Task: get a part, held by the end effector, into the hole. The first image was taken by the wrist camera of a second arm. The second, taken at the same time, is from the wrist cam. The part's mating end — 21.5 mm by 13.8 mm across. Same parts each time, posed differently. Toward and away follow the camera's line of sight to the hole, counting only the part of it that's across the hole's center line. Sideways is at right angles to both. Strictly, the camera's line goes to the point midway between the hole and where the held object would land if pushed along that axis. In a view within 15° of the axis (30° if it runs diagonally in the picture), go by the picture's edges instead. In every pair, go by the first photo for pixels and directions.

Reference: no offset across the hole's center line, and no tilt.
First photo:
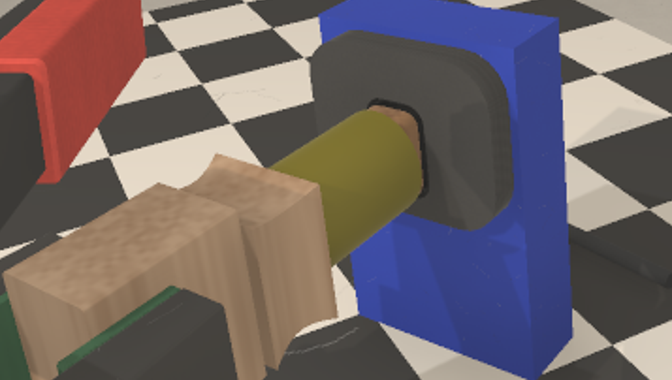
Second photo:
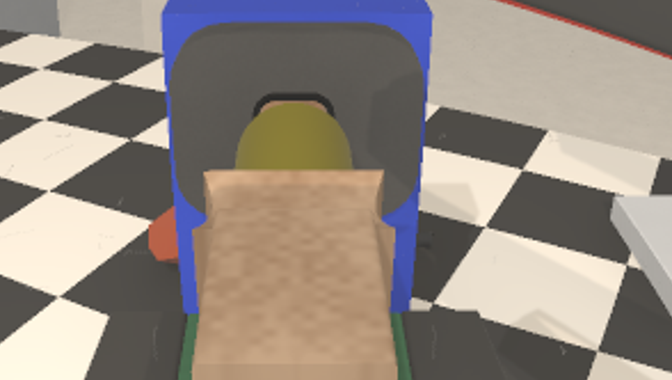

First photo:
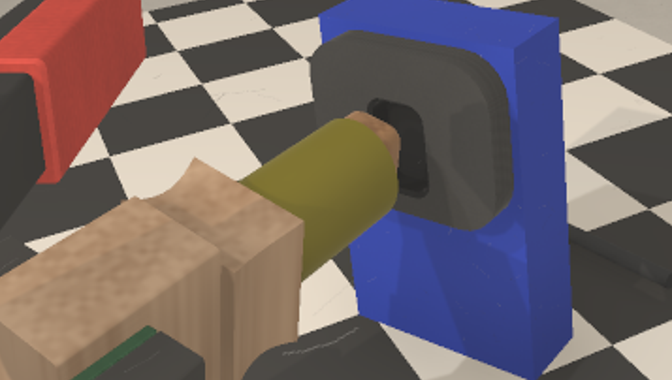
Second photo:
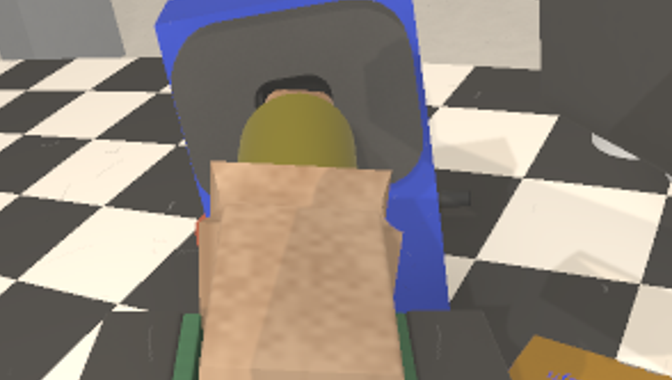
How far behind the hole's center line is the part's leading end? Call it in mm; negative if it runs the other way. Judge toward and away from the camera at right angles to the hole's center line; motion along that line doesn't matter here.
-2
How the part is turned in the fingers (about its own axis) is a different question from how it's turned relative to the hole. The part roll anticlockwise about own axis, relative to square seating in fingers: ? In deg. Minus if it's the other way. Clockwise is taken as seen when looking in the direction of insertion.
-3
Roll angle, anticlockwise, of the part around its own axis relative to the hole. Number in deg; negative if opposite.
-14
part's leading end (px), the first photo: [373, 156]
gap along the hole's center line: 9 mm

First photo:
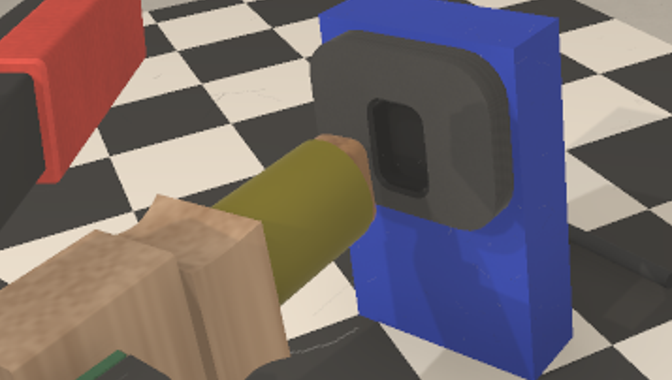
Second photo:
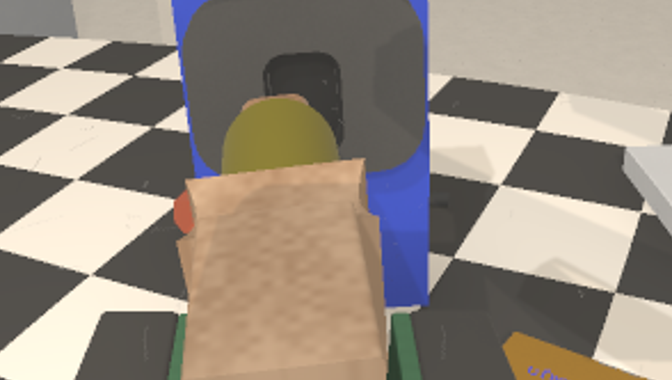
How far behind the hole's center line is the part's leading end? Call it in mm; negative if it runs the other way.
+6
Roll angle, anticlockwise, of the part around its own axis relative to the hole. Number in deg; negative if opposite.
+2
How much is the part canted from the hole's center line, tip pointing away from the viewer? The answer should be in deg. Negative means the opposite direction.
+1
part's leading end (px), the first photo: [348, 177]
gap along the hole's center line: 12 mm

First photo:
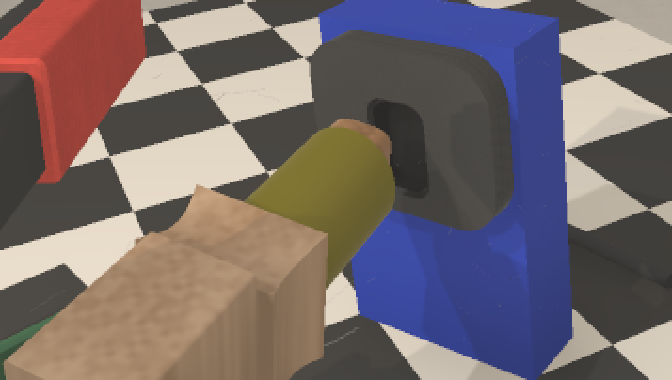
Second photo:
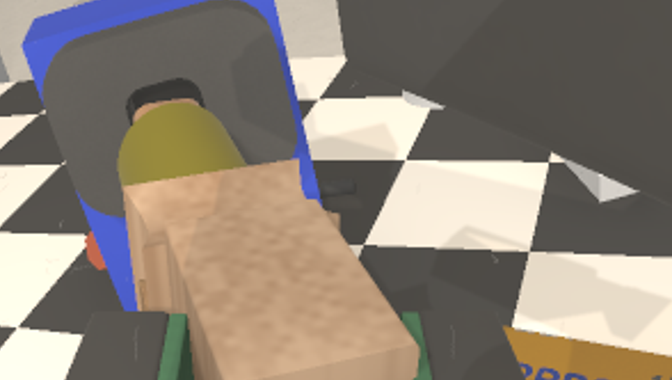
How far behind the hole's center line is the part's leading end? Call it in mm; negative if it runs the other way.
-1
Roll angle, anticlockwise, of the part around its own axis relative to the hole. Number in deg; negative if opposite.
-12
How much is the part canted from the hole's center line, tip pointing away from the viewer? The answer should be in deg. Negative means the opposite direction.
+6
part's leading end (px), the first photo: [362, 162]
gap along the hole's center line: 12 mm

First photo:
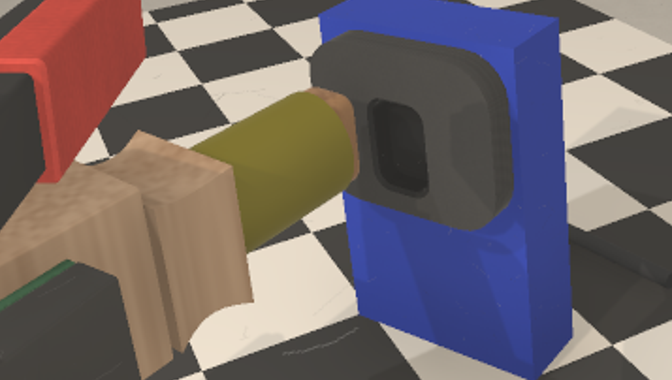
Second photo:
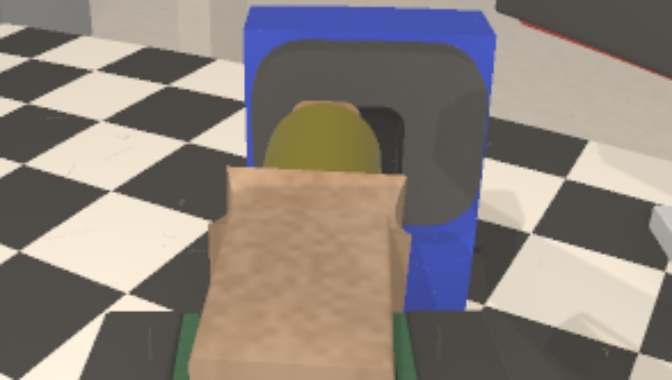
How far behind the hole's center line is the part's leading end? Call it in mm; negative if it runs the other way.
+3
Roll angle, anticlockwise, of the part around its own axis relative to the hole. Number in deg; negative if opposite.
-1
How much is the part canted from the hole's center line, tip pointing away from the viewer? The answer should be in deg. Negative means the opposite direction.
-2
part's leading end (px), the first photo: [334, 132]
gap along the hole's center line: 11 mm

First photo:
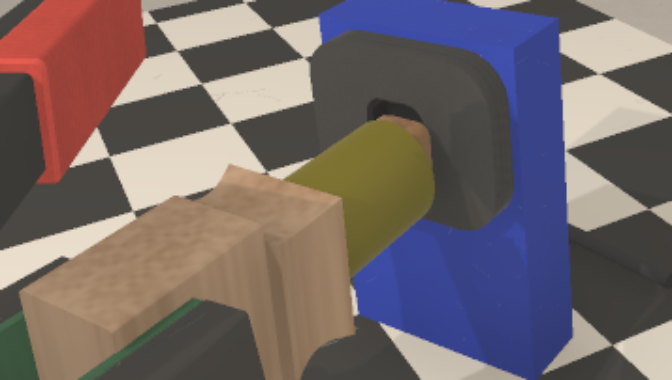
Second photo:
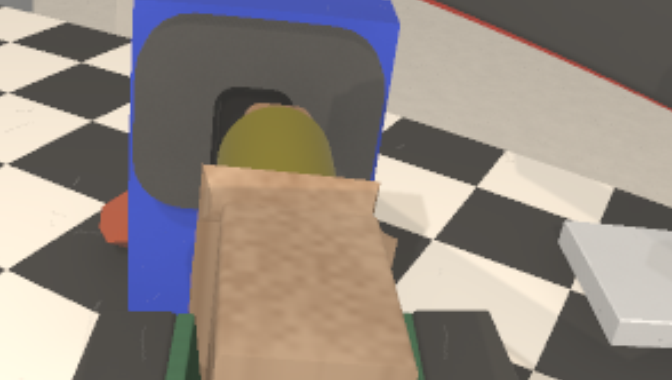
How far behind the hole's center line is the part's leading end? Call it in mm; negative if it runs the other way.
-4
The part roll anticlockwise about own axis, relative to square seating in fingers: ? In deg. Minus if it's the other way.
-8
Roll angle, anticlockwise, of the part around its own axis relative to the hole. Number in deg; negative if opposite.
-2
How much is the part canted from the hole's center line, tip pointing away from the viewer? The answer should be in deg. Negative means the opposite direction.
+3
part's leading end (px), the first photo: [407, 159]
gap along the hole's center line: 3 mm
